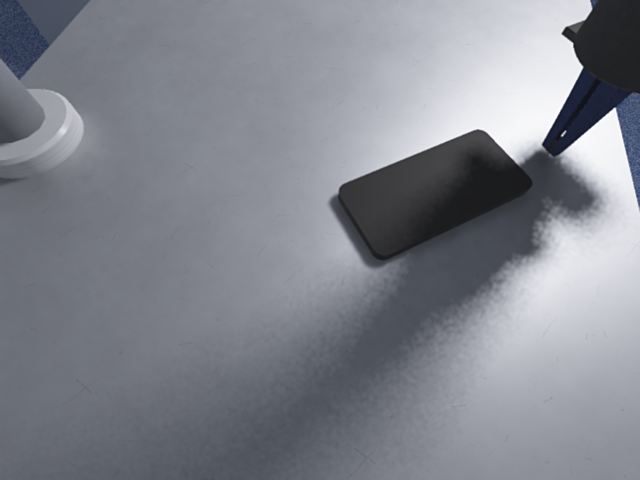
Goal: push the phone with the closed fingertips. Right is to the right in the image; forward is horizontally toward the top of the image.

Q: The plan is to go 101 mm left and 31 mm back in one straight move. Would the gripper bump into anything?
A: Yes
